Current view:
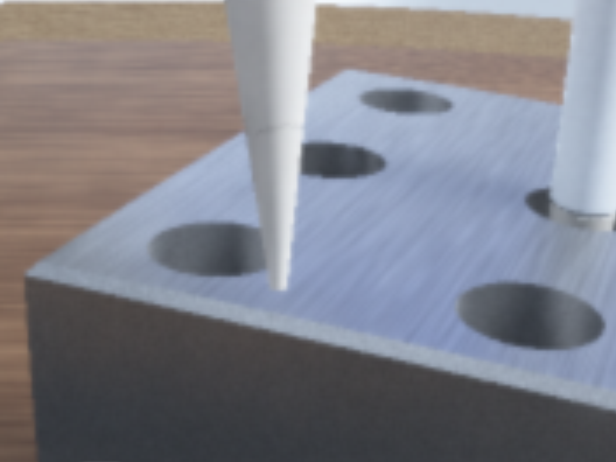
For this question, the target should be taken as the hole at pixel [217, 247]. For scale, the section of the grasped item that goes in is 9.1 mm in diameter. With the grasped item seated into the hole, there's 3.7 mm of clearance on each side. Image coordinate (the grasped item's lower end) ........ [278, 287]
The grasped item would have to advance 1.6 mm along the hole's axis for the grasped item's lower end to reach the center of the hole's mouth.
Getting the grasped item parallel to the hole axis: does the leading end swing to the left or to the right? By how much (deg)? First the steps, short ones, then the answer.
Leading end at [278, 287]
20 mm back along its center line: [273, 107]
If it were straight, that would be at [286, 105]
The difference has a component of 13.1 px to the left
At about 10.07 px/mm, that's 13.1 / 10.07 = 1.3 mm
Its tail end leans asin(1.3 / 20) = 4° that way, so its leading end points to the right
Final answer: 4° left
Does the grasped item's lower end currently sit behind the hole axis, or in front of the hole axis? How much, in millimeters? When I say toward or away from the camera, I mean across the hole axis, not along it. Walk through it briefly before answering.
Leading end at [278, 287], hole at [217, 247]
Gap along the axis ≈ 1.6 mm
Pushed straight in, it lands at [277, 300]
Its miss has a component of 51.0 px toward the viewer
Scale that way ≈ 3.64 px/mm
Offset = 51.0 / 3.64 = 14.0 mm
Final answer: 14.0 mm in front
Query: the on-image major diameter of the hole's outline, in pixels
140
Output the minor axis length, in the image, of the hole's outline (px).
55
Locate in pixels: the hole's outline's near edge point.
[214, 276]
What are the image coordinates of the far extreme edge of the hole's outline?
[219, 222]
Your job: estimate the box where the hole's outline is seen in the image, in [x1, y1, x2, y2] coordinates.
[147, 222, 287, 276]
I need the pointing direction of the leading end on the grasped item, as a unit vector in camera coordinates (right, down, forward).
[0.02, 0.85, 0.52]
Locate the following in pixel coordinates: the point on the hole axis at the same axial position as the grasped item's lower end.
[217, 235]
